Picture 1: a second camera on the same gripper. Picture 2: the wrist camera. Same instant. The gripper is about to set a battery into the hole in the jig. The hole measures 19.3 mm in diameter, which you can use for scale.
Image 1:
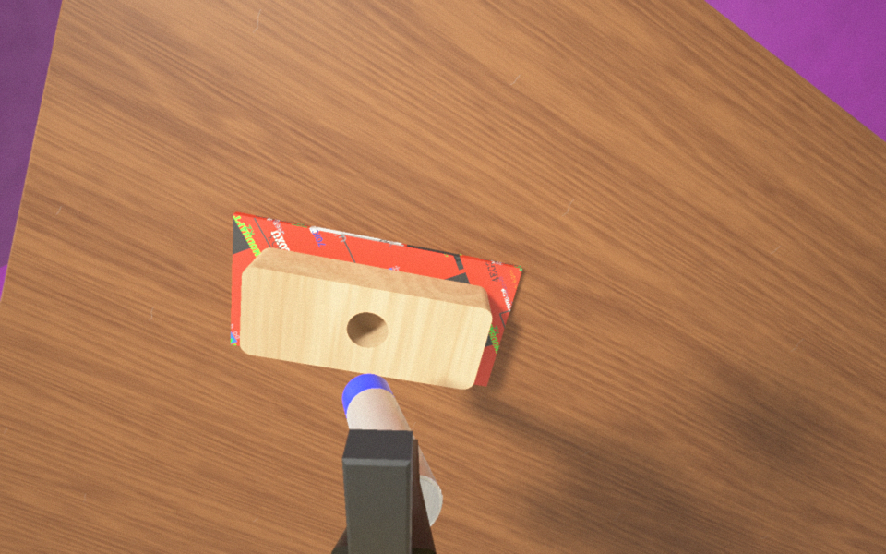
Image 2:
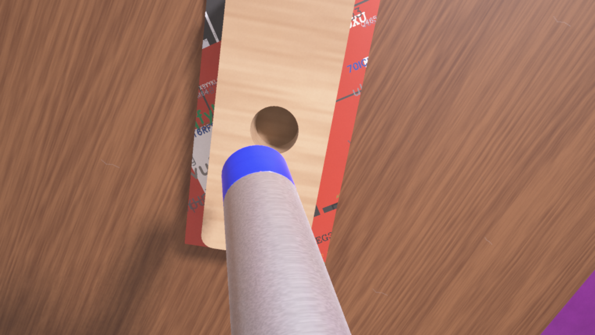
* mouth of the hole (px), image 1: (367, 330)
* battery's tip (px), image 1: (366, 395)
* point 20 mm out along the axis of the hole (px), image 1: (360, 354)
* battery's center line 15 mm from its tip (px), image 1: (373, 414)
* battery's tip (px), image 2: (255, 173)
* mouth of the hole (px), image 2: (274, 130)
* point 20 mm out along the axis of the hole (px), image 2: (270, 139)
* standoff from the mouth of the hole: 43.3 mm
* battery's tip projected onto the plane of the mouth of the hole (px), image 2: (268, 144)
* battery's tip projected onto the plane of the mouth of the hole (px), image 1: (379, 335)
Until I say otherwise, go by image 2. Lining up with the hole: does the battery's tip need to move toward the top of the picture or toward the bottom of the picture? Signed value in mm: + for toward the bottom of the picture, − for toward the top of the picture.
-5.6
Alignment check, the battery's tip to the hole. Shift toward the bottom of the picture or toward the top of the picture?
up
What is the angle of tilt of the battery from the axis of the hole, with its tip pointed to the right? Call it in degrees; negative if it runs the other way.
-13
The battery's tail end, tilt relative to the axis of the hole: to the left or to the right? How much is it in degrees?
right, 13°
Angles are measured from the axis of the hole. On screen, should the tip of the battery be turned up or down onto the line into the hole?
down
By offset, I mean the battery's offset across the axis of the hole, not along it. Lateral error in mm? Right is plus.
-2.6 mm
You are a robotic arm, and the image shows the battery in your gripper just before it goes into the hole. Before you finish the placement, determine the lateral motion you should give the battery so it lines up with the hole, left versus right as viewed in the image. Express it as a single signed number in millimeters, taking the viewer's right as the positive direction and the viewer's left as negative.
+2.6 mm
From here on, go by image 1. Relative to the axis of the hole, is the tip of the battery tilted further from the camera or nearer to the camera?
further
